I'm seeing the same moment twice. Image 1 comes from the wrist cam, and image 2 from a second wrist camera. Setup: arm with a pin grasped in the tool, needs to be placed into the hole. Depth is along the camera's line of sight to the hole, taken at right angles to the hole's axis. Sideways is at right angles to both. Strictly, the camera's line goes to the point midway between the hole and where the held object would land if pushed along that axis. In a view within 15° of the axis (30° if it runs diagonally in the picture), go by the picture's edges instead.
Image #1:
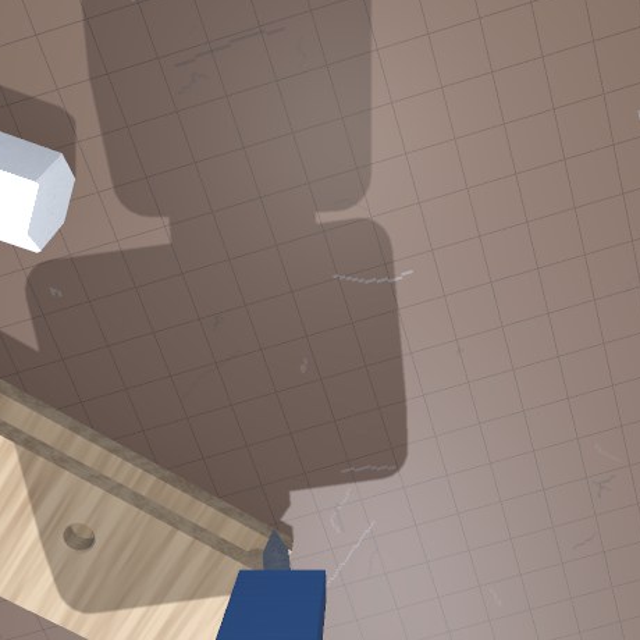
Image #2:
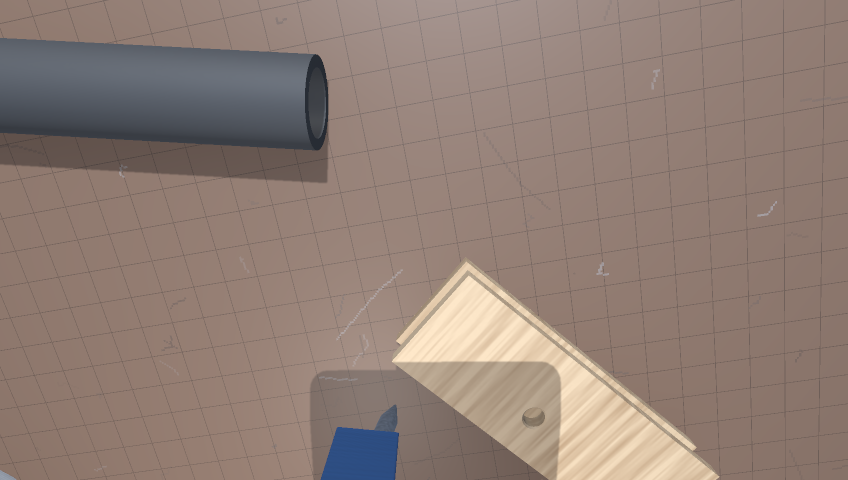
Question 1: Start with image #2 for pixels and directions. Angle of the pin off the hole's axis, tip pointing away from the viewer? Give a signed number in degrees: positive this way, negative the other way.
2.0
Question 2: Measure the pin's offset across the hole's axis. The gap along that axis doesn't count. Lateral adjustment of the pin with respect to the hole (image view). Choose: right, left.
Right
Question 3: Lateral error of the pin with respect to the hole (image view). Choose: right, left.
Left
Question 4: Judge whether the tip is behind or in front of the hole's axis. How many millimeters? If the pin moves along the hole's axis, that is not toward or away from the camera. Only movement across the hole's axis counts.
6 mm in front
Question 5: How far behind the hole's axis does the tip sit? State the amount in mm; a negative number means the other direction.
-6
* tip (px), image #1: [273, 531]
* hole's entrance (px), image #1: [77, 538]
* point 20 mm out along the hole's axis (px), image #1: [29, 610]
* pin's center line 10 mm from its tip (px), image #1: [276, 563]
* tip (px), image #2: [395, 405]
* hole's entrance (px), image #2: [534, 418]
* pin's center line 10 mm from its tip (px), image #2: [385, 427]
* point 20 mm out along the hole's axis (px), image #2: [550, 471]
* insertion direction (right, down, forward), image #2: [0.03, -0.24, 0.97]
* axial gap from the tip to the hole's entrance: 0 mm
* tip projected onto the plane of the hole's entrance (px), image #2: [395, 405]
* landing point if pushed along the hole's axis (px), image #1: [274, 531]
